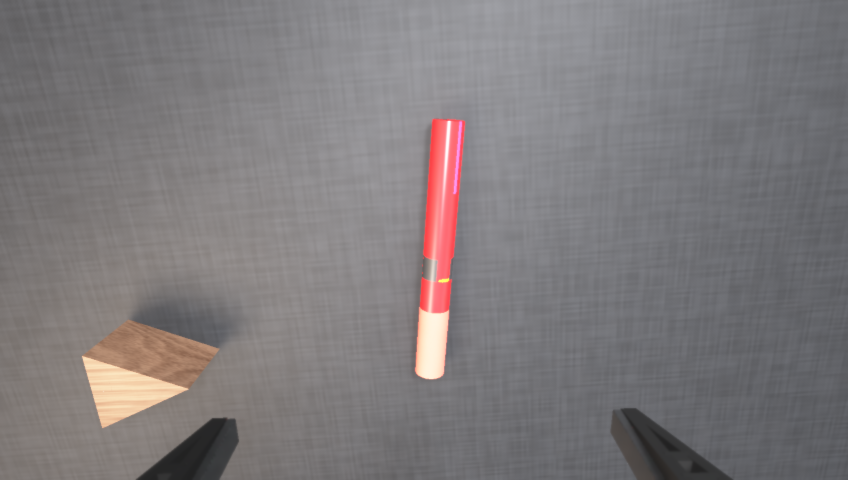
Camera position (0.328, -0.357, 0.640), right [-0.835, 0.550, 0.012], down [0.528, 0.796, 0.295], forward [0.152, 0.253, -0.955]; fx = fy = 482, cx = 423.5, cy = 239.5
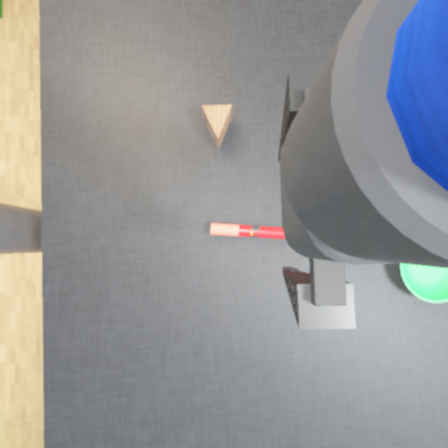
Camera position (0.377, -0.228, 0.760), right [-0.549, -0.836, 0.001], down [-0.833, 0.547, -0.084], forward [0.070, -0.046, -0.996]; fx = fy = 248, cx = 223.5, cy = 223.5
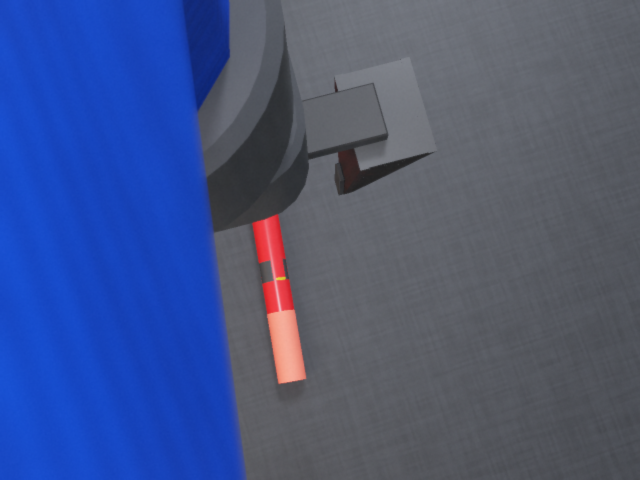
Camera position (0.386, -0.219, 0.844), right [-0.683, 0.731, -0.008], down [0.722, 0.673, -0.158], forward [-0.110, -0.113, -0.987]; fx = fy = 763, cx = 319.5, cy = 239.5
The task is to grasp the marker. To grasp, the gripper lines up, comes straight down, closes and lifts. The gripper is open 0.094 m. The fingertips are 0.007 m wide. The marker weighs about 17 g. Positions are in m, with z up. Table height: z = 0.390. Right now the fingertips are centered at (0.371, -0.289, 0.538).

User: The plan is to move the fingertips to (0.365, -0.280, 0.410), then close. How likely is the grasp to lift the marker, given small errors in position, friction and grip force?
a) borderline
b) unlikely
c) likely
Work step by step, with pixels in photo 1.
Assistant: Open fingertips: (348, 267) and (533, 263)
Their height above the table: 0.020 m
Way in: clear.
Between the pads: nothing. They close 0.004 m short of it.
Answer: b

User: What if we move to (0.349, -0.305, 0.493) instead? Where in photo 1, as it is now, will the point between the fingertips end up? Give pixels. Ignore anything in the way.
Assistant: (452, 268)

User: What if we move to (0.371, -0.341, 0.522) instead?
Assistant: (311, 241)

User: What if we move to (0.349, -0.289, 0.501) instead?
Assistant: (480, 316)

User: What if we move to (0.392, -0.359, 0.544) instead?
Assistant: (155, 260)

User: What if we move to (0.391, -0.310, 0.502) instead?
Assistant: (333, 334)

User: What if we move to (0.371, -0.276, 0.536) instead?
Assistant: (451, 455)
